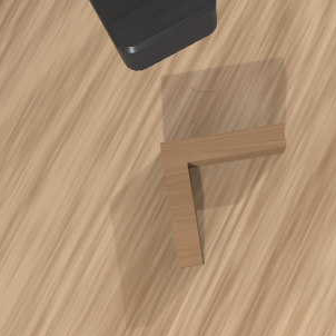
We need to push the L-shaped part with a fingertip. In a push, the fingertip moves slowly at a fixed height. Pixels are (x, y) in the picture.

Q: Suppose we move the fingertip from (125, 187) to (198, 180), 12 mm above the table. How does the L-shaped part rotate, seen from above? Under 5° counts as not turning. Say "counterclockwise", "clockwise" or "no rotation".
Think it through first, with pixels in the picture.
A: In the picture, it goes mostly right.
The center of mass is at (206, 178).
The push's line passes through the center of mass.
Pushing right, through the center of mass, slides it with almost no turn.
Answer: no rotation
